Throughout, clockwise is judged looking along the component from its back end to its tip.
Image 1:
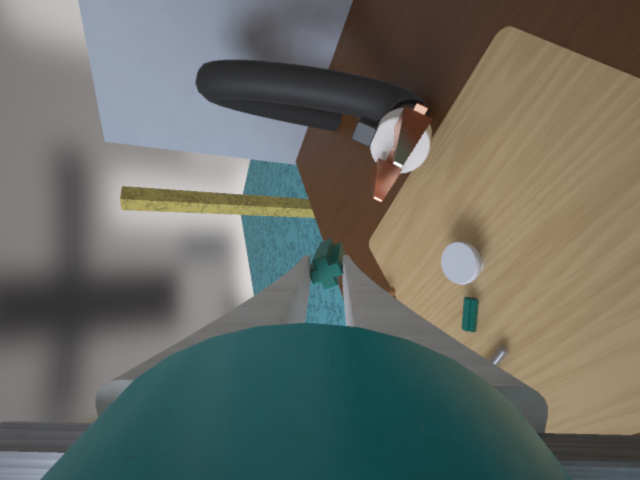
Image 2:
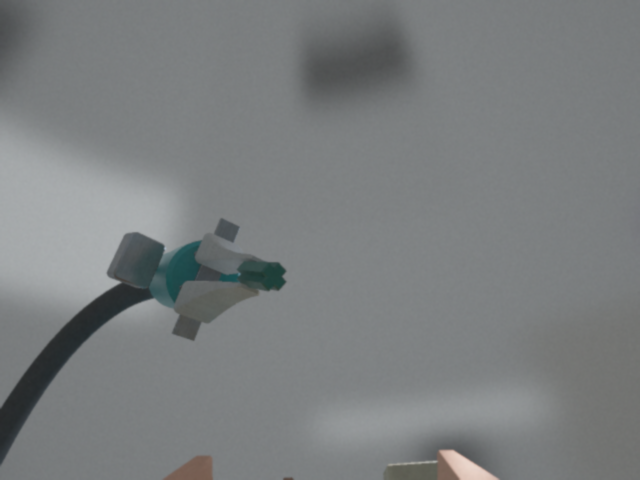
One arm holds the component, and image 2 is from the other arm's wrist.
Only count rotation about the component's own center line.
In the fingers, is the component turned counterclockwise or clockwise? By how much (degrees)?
counterclockwise, 22°
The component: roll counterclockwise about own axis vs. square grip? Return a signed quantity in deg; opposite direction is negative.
22
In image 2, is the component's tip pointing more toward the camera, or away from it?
toward
